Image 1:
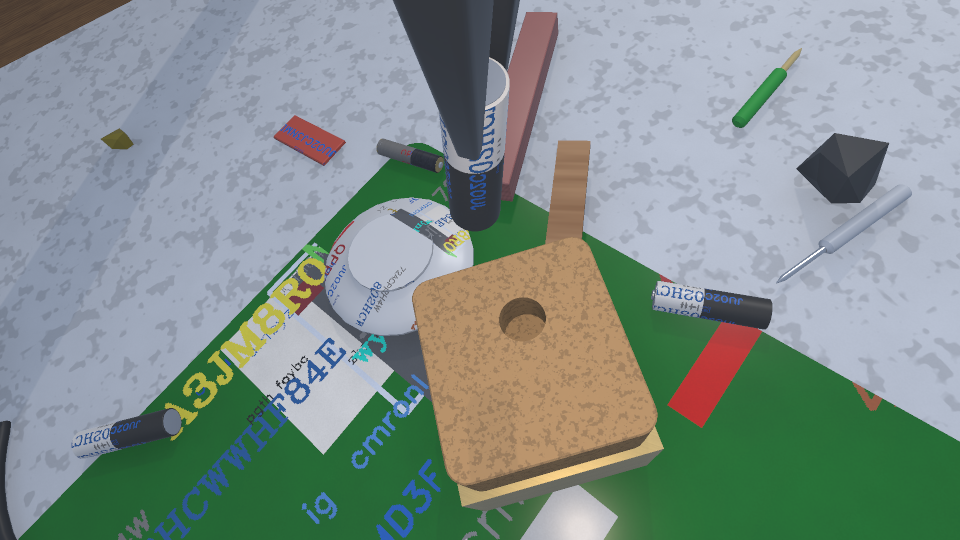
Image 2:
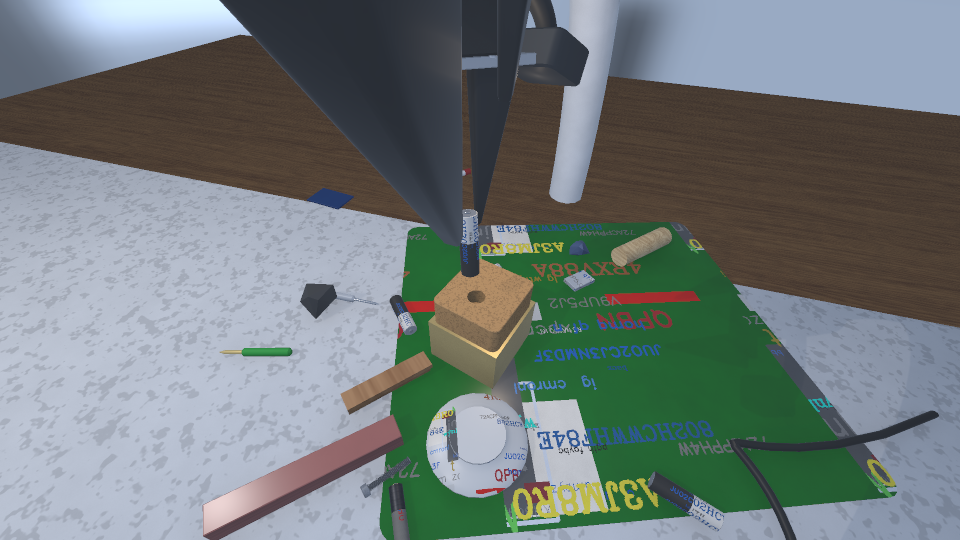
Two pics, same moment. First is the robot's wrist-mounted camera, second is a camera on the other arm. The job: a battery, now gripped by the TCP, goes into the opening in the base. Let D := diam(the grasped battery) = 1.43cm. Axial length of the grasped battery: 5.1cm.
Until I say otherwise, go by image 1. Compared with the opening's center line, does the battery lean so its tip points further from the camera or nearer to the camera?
further
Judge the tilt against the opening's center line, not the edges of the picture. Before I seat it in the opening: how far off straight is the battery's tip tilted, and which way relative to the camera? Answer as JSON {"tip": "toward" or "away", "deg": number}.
{"tip": "away", "deg": 7}
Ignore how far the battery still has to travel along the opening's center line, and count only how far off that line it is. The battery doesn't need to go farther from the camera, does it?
No, it doesn't.
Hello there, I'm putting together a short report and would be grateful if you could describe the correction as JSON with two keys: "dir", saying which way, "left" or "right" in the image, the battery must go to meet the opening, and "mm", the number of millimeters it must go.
{"dir": "right", "mm": 4.2}
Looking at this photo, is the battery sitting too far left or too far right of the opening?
It's sitting too far left.
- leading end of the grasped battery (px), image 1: (474, 209)
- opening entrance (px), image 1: (522, 318)
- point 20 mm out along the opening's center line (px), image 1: (515, 295)
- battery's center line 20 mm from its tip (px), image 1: (474, 169)
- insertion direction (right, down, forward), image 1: [0.17, 0.45, 0.88]
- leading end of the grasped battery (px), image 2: (470, 272)
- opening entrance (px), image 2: (476, 296)
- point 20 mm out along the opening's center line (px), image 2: (476, 280)
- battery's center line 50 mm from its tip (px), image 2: (467, 212)
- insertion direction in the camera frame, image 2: [-0.04, 0.73, 0.68]
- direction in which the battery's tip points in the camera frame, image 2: [0.03, 0.84, 0.54]
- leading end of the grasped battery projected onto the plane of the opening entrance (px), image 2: (469, 311)
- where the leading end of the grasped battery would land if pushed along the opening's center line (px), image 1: (497, 279)
